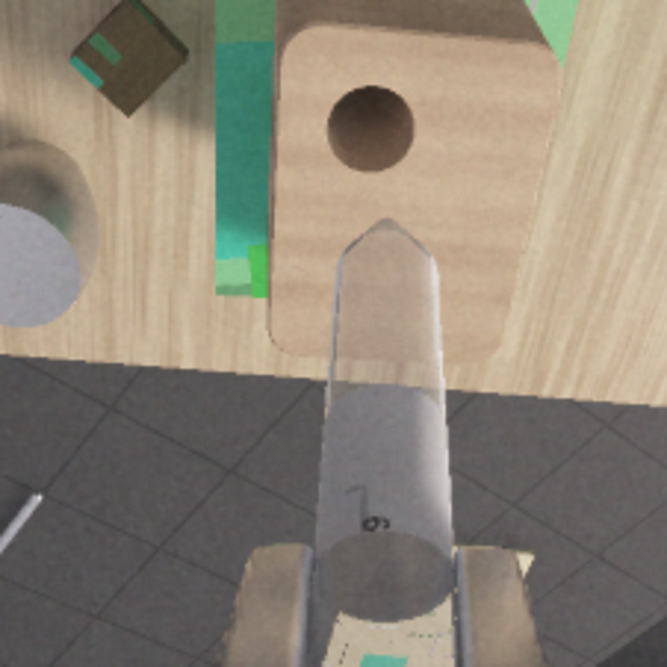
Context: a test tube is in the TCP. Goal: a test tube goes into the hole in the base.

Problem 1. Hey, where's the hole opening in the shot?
[371, 130]

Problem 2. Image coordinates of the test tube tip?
[386, 228]

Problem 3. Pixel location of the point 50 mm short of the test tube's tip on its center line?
[384, 442]

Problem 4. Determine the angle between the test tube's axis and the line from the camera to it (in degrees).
31 deg

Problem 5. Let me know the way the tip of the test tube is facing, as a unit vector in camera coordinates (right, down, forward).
[0.00, -0.71, 0.70]

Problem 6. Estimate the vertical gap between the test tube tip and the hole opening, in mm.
38 mm

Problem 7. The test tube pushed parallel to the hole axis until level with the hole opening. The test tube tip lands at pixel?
[369, 128]

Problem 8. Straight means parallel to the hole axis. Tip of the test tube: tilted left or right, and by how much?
Right by 5°

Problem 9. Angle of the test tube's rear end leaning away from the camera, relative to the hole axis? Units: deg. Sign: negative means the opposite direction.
+2

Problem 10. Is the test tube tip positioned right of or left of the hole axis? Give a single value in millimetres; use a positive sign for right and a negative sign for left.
0

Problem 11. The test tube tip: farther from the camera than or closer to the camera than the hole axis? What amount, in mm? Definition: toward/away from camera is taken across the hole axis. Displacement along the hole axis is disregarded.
0 mm
